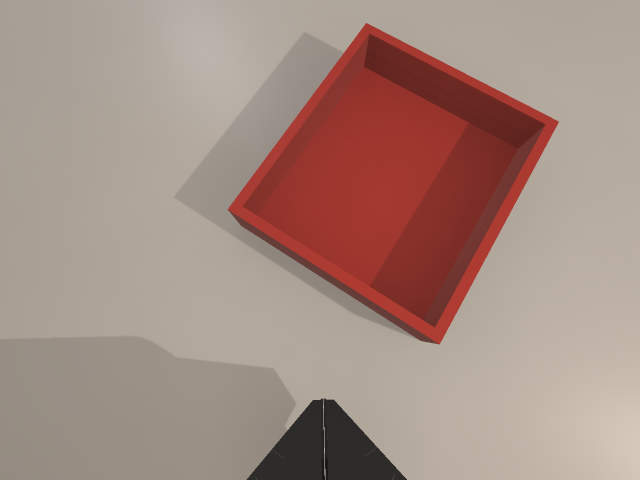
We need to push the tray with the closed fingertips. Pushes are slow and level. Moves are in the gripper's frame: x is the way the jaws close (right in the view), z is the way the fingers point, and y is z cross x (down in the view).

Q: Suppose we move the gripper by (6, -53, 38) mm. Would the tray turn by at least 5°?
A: Yes.

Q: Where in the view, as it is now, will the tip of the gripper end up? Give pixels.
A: (334, 229)
